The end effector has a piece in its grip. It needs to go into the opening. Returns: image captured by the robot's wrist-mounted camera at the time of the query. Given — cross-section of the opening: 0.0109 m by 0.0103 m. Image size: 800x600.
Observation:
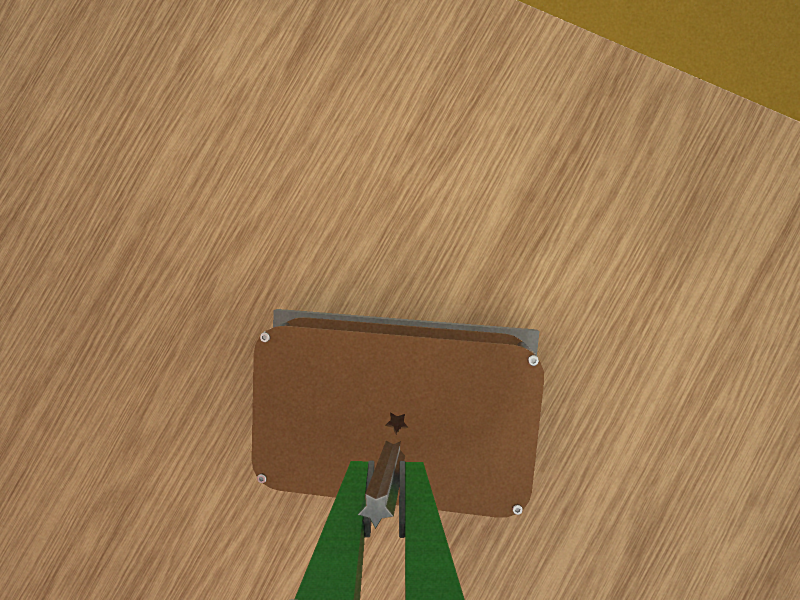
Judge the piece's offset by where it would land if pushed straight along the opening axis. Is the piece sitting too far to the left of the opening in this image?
No
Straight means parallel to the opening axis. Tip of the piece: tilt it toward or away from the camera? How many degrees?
Toward, 10.1°
